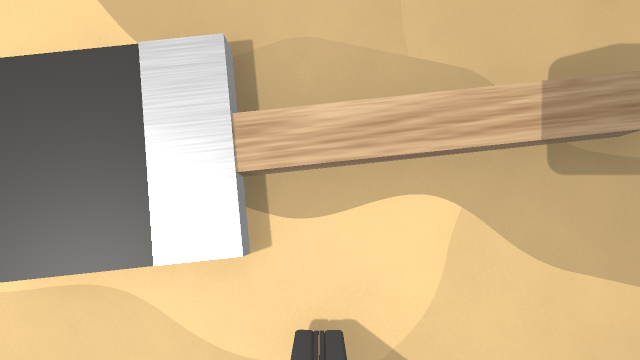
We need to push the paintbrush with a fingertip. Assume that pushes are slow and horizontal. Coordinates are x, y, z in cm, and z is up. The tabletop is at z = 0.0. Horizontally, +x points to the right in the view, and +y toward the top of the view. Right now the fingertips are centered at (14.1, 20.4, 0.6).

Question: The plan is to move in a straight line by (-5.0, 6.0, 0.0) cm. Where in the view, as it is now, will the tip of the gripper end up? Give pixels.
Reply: (160, 145)

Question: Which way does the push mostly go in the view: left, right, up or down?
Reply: up

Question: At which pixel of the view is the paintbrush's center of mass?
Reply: (237, 145)

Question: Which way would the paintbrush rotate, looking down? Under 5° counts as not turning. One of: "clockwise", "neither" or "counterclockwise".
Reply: clockwise
